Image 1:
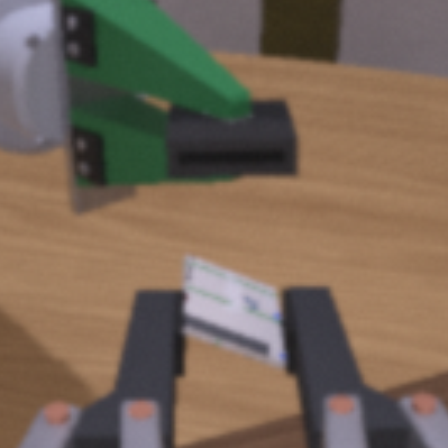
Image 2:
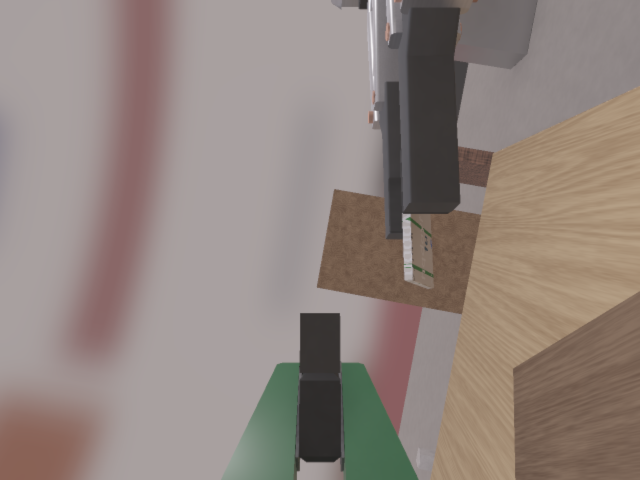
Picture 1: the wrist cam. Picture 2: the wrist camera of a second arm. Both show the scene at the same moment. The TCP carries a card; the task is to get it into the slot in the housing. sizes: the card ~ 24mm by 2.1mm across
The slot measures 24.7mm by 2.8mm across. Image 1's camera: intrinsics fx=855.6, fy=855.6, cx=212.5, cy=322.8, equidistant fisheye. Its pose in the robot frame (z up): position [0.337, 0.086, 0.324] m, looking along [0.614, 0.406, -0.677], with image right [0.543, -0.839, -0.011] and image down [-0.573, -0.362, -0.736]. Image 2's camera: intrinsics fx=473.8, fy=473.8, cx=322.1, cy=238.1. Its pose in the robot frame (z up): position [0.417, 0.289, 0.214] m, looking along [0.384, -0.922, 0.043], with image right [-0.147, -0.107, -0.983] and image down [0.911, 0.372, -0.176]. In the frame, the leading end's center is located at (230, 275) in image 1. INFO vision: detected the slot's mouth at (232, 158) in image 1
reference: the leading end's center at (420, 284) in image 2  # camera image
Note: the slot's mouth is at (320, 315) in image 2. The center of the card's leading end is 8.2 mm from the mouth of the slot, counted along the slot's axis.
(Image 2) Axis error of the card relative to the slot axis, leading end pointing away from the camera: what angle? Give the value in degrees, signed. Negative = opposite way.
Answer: 0

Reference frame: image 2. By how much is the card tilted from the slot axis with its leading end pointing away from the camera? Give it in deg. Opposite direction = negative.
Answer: 0

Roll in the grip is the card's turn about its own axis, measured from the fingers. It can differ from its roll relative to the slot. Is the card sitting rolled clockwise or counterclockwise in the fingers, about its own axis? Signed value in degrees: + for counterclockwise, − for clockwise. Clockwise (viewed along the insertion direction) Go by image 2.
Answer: -25

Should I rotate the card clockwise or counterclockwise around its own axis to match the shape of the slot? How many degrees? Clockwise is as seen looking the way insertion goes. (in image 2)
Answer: counterclockwise, 25 degrees

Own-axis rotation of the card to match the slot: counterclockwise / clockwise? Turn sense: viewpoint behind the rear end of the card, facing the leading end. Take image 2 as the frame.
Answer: counterclockwise
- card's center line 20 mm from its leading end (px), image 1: (233, 318)
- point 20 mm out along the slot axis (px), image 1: (235, 191)
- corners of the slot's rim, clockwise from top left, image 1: (180, 154), (284, 152), (284, 163), (180, 165)
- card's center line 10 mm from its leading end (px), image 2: (418, 248)
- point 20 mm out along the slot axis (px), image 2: (320, 243)
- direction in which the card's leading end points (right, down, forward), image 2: [0.00, 0.98, -0.20]
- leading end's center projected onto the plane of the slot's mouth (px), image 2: (421, 315)
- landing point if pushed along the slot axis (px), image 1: (229, 259)
